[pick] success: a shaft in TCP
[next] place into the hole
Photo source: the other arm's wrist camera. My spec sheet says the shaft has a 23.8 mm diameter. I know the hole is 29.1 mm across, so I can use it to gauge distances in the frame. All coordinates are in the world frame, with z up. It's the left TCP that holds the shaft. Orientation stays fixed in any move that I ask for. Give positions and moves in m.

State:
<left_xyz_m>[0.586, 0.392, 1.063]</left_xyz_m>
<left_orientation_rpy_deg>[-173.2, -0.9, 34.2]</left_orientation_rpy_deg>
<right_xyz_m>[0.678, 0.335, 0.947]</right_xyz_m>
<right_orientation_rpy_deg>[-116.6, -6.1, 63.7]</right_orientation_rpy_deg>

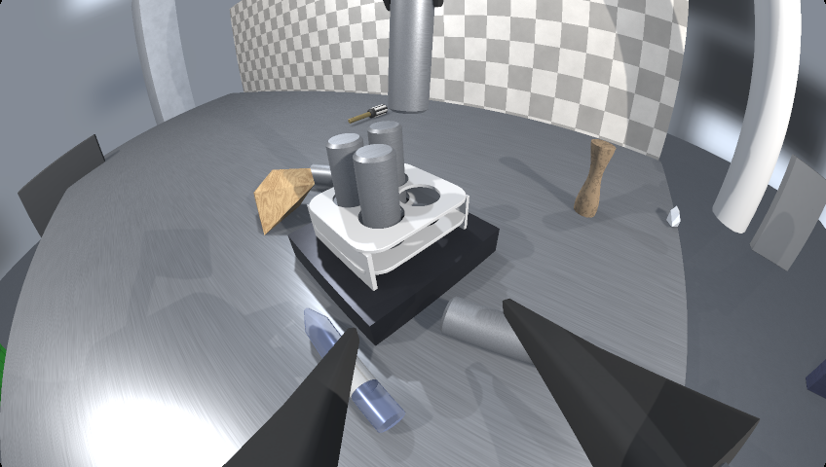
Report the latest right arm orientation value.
[-116.6, -6.1, 63.7]
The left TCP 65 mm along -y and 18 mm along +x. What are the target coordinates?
[0.604, 0.327, 1.063]
